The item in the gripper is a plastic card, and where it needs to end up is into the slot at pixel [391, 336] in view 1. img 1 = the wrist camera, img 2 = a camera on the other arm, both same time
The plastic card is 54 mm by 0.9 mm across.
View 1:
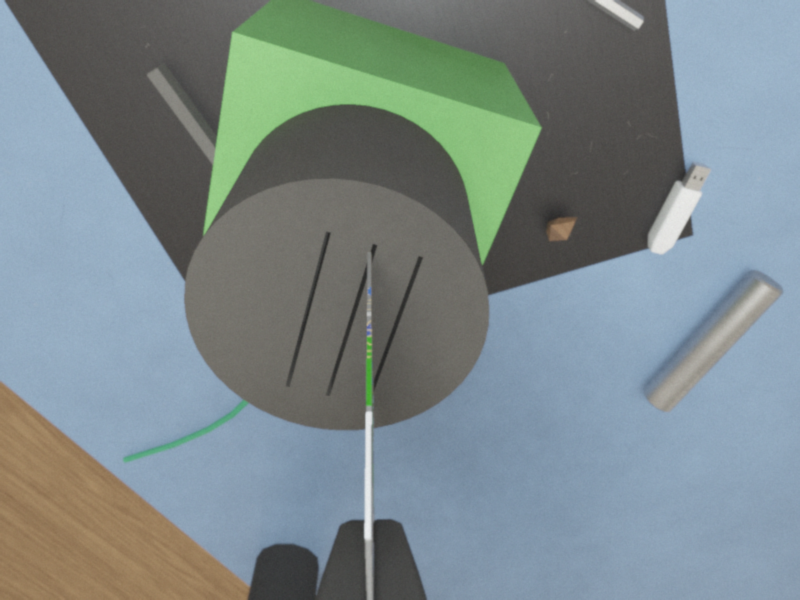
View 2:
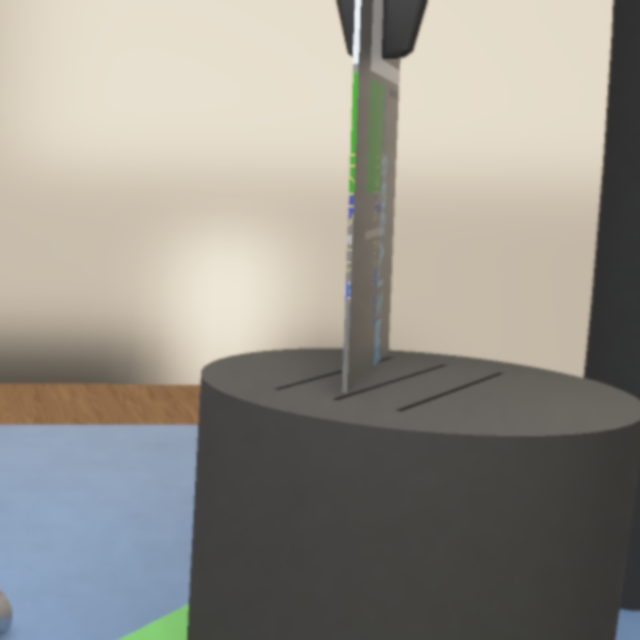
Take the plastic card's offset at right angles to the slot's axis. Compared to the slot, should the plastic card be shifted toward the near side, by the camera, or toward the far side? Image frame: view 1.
Toward the far side, 1 mm.
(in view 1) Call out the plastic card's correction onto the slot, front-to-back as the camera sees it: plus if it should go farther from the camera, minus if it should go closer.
+1 mm
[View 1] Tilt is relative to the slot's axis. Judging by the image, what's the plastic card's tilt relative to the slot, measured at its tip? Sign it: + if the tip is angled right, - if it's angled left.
-3°
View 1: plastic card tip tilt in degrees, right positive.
-3
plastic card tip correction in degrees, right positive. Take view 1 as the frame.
3
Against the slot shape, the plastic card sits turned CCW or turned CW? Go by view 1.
CCW
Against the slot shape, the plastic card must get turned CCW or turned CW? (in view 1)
CW
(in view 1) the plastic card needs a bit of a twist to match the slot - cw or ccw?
cw
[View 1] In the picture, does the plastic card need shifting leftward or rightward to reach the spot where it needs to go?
It needs shifting rightward.
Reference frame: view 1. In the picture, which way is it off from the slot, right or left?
left
